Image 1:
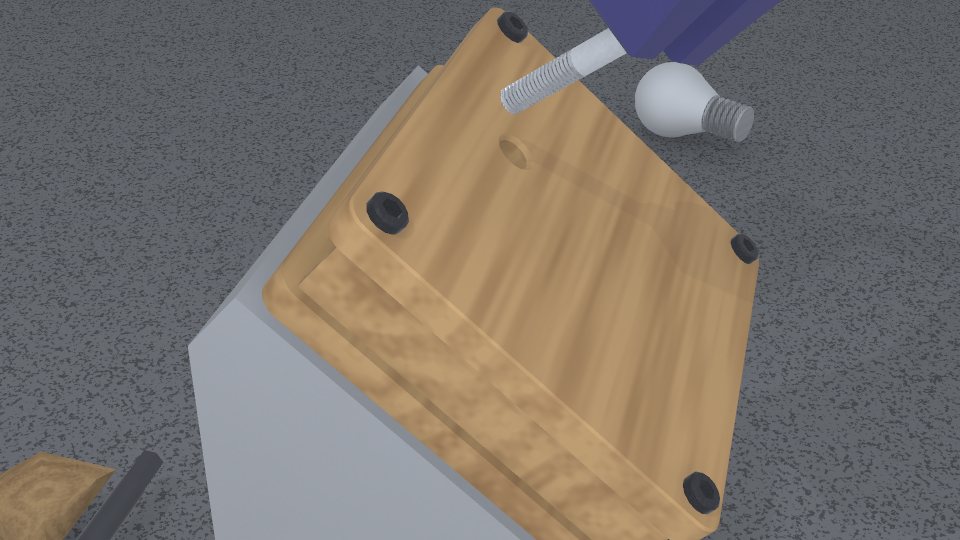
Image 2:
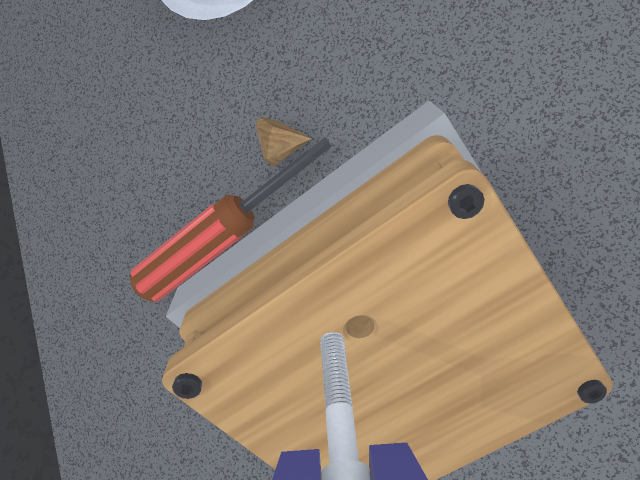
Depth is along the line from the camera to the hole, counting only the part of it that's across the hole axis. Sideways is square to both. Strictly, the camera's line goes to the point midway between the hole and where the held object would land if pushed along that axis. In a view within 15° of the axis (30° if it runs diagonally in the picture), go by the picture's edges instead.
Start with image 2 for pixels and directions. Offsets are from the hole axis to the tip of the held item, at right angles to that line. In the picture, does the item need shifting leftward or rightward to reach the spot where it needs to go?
It needs shifting rightward.
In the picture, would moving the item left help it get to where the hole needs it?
No
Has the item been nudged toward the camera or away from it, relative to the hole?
Toward it
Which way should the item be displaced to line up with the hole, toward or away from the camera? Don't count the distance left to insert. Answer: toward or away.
away
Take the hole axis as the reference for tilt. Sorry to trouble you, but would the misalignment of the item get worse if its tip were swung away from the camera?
No
